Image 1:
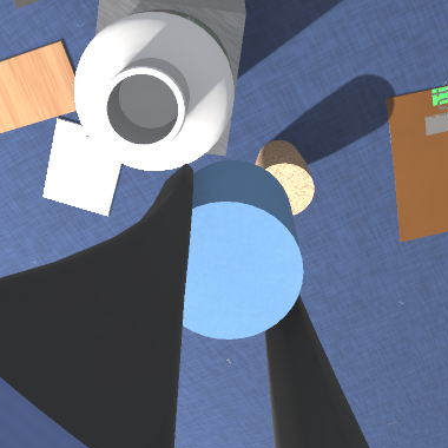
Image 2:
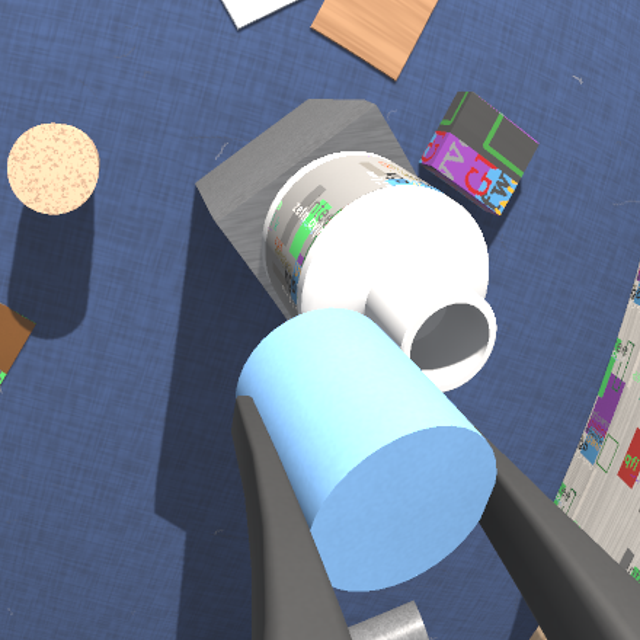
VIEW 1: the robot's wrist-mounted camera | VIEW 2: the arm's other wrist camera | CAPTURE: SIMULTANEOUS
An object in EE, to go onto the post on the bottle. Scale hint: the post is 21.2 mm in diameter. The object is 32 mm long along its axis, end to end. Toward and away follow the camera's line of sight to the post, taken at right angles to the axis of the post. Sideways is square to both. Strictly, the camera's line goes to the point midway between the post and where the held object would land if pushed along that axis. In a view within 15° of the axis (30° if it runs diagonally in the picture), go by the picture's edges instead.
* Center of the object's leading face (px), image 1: (232, 217)
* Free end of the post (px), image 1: (142, 109)
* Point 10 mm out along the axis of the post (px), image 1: (136, 118)
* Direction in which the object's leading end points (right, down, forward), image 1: [0.11, -0.19, 0.98]
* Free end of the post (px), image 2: (450, 345)
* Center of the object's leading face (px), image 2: (315, 384)
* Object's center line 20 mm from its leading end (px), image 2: (369, 460)
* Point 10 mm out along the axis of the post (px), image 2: (475, 373)
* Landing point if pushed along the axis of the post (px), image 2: (295, 349)
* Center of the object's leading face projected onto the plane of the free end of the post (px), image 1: (231, 199)

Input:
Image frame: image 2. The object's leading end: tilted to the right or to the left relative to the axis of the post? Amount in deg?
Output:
3 degrees left

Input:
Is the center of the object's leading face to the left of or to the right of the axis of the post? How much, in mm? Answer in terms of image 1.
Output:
25.3 mm right

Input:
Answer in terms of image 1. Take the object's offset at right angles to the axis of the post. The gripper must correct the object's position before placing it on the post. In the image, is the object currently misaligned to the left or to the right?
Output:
To the right
